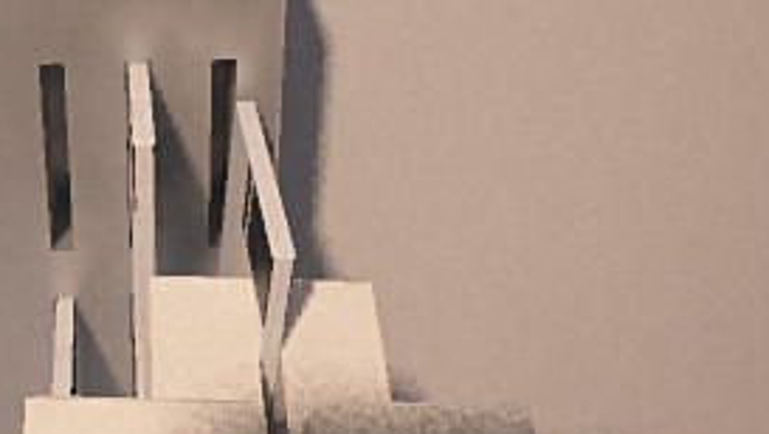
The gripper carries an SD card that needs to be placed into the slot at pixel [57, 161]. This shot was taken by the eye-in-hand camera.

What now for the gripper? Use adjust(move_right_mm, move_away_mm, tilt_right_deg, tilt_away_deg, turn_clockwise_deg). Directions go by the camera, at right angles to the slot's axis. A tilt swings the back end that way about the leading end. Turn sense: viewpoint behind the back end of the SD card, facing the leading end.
adjust(-20.4, -5.2, 0, 0, -4)
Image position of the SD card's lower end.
(234, 193)
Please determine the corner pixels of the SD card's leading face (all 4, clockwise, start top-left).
(235, 100), (253, 101), (233, 278), (216, 277)
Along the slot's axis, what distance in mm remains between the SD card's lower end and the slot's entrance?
1.2 mm
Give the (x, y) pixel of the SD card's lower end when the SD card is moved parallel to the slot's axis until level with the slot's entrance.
(233, 188)
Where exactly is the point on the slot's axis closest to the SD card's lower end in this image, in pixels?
(56, 166)
